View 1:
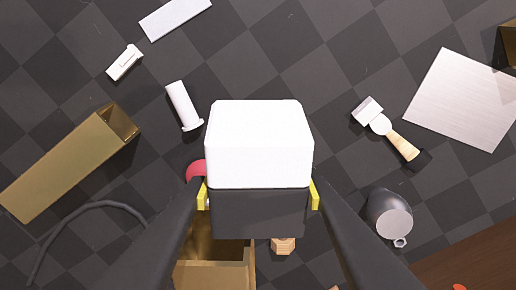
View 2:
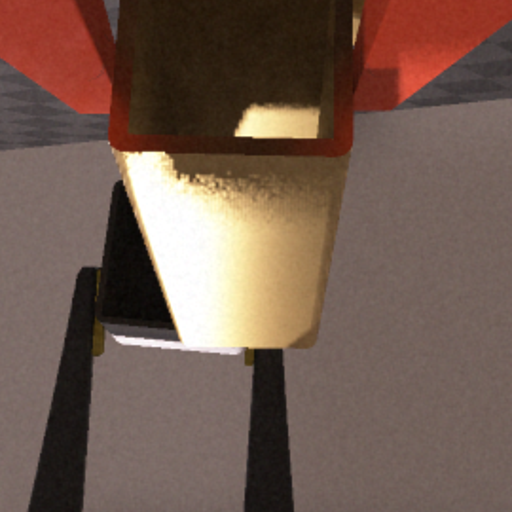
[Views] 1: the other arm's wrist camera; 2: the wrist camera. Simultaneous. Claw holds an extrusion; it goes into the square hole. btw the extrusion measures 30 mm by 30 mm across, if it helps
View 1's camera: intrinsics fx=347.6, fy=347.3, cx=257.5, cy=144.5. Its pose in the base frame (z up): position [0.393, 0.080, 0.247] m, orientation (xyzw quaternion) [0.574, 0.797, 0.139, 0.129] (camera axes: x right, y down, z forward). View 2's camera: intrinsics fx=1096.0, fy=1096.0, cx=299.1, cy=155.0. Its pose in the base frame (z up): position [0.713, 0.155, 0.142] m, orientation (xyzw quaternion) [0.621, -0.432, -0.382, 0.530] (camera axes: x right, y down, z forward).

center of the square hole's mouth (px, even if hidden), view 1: [257, 207]
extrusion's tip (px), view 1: [213, 233]
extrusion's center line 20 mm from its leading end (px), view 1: [217, 264]
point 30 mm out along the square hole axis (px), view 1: [256, 260]
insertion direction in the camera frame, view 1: [0.01, -0.87, -0.50]
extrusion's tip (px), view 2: [250, 280]
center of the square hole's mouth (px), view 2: [177, 256]
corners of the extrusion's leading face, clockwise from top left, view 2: [185, 214], [318, 217], [317, 348], [178, 346]
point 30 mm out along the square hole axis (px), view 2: [168, 226]
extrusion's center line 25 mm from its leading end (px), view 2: [247, 247]
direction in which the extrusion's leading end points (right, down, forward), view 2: [-0.02, 0.37, 0.93]
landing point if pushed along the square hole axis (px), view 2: [250, 286]
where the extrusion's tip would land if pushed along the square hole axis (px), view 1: [212, 217]
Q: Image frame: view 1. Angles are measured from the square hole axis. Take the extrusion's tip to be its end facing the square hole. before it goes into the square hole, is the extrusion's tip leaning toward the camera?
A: yes
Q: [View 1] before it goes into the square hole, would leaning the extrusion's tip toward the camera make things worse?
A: yes
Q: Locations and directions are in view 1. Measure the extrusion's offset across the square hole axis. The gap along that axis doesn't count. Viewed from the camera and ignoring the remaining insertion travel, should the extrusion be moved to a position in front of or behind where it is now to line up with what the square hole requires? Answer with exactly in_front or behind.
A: behind
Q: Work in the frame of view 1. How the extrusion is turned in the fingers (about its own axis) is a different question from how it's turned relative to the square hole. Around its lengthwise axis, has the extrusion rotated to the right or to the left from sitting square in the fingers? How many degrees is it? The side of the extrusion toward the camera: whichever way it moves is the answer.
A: 3° right
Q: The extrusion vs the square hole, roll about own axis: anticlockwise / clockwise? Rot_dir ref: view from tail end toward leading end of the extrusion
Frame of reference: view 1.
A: anticlockwise
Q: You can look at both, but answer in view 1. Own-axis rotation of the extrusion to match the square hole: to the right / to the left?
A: right
